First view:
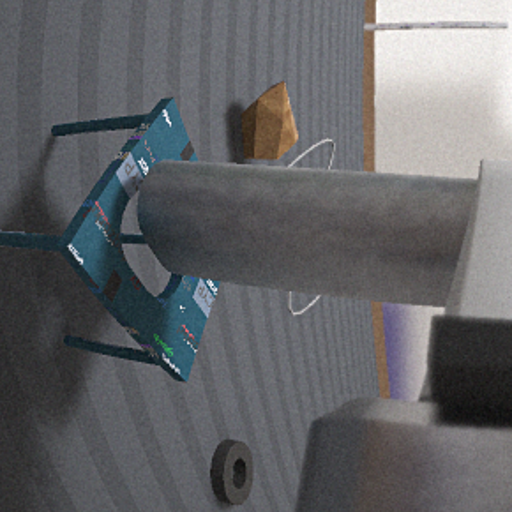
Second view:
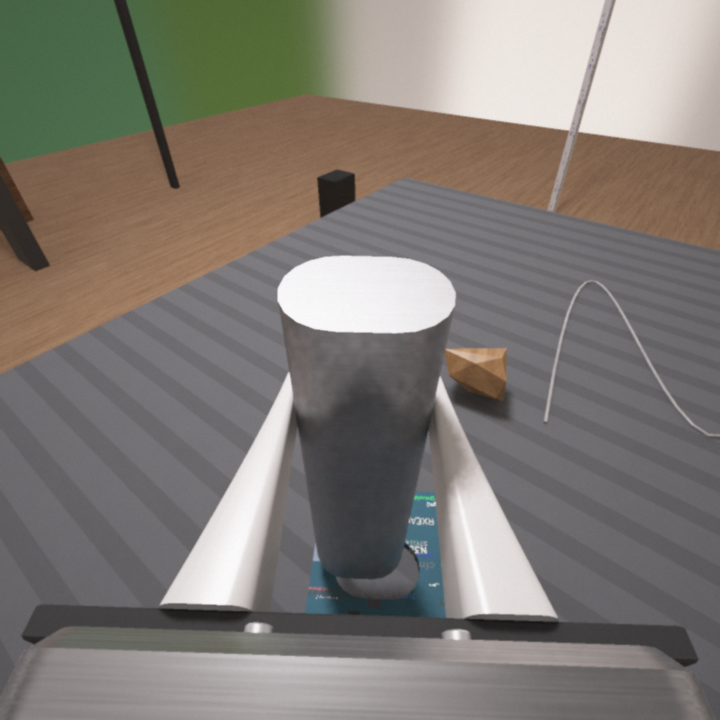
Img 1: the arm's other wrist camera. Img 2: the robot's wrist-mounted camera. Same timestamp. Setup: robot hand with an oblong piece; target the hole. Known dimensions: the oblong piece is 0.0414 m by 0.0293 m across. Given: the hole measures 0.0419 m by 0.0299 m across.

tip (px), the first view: [172, 218]
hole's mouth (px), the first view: [155, 245]
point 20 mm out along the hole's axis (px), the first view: [201, 247]
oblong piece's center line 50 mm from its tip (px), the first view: [305, 232]
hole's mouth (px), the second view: [376, 566]
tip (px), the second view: [359, 546]
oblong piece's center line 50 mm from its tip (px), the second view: [361, 497]
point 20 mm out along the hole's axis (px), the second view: [377, 547]
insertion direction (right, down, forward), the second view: [0.02, 0.75, 0.66]
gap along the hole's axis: 9.9 mm
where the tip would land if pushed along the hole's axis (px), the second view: [360, 555]
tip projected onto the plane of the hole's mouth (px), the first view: [150, 217]
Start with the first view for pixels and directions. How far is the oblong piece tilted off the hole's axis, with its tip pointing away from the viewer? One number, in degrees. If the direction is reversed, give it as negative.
1
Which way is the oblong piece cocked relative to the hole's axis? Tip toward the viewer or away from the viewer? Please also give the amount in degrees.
away, 1°
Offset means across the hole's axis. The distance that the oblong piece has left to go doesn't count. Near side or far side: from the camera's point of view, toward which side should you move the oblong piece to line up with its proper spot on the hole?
Far side
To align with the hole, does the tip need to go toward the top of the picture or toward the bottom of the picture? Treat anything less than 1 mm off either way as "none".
down
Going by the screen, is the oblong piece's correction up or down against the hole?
The correction is down on the screen.
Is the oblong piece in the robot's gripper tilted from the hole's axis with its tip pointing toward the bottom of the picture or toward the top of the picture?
up
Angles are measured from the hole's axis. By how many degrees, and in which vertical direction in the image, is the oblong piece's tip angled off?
4° up
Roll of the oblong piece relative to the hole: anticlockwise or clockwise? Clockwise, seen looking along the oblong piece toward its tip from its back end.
anticlockwise
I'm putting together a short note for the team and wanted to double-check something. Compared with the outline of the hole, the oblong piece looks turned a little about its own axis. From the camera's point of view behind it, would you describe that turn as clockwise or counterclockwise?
Counterclockwise
